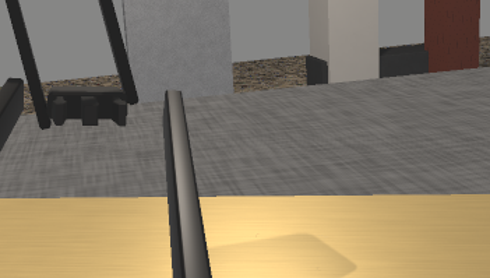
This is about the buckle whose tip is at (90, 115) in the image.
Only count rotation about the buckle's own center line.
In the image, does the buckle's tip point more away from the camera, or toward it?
Toward
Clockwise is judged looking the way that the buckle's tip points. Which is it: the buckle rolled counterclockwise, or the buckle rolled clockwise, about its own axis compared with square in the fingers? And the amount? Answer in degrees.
16.1° counterclockwise
